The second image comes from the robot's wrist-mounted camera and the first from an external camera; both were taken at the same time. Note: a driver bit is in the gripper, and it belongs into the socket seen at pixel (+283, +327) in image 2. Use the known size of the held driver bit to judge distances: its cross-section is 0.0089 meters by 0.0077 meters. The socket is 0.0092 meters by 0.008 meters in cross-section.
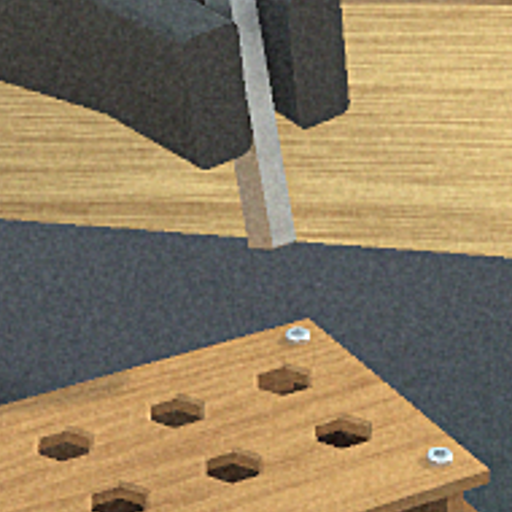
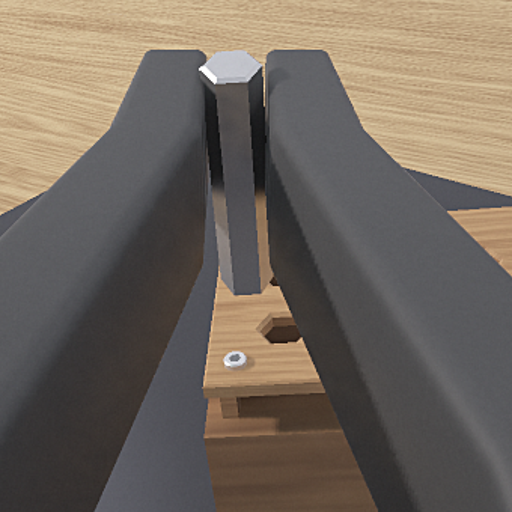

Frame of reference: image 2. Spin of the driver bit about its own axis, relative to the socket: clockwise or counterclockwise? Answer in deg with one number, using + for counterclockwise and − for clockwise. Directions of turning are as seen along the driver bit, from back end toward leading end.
3

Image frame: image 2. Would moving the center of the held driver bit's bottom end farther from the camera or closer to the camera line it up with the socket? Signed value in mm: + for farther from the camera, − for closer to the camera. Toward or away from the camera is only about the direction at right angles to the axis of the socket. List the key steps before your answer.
Image 2: leading end at (247, 279), socket at (283, 327)
Image 1: leading end at (272, 242), socket at (282, 378)
Let g be the gap along the axis, d the offset away from image 2's camera, and s the offset to the right in image 2
s ≈ -5.4 mm
In image 2 it looks 8.4 mm out along the axis: 0.79 g + 0.61 d + 0.01 s = 8.4
In image 1 it looks 21.8 mm out along the axis: 0.86 g - 0.41 d - 0.31 s = 21.8
Solving: g = 18.6 mm, d = -10.2 mm
Final answer: 10.2

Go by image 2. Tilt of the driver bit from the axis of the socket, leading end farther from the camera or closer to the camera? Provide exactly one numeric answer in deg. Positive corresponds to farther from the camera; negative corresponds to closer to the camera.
13

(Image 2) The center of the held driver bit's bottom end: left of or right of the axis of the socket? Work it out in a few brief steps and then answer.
Leading end at (247, 279), socket at (283, 327)
Gap along the axis ≈ 18.5 mm
Pushed straight in, it lands at (258, 366)
Its miss has a component of 29.4 px left
Scale that way ≈ 5.47 px/mm
Offset = 29.4 / 5.47 = 5.4 mm
Final answer: Left
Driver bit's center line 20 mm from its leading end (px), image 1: (251, 123)
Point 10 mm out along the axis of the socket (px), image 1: (283, 324)
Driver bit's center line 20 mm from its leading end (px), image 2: (240, 191)
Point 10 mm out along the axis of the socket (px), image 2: (278, 282)
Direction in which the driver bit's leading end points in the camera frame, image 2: [0.06, 0.80, 0.59]
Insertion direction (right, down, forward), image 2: [0.12, 0.91, 0.39]
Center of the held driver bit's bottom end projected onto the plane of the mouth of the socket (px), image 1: (271, 342)

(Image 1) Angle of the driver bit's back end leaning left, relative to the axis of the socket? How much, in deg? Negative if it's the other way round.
10
